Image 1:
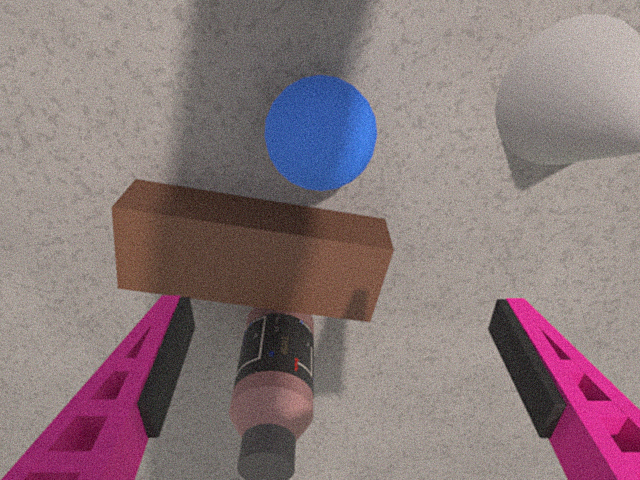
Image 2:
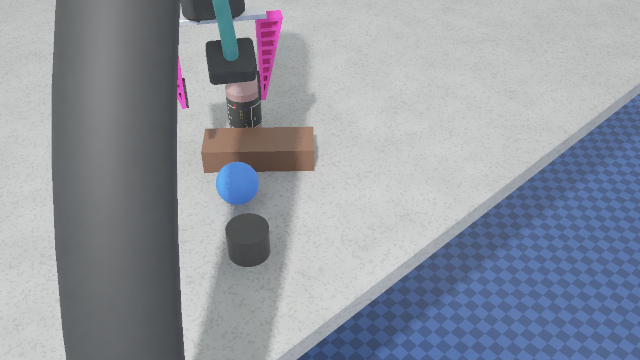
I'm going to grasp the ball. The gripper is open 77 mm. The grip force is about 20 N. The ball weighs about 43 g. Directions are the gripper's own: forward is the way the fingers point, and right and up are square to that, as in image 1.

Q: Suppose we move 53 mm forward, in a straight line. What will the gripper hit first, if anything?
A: Nothing

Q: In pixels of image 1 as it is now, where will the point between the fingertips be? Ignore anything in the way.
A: (335, 214)

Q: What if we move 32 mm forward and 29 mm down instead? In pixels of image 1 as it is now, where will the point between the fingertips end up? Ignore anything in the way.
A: (334, 315)
